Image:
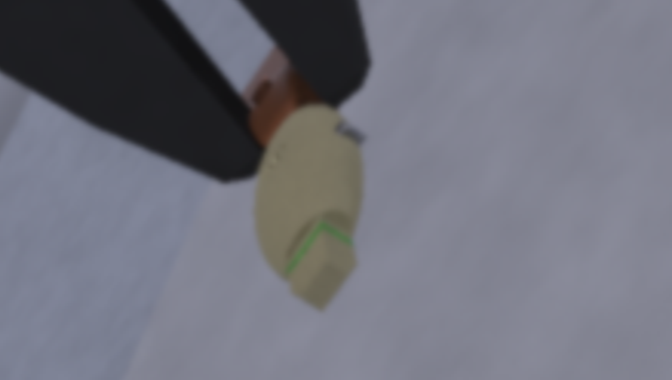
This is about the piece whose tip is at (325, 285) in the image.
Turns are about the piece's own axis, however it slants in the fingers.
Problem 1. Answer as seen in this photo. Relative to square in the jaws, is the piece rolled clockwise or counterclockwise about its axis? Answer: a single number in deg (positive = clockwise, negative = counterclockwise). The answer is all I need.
-16
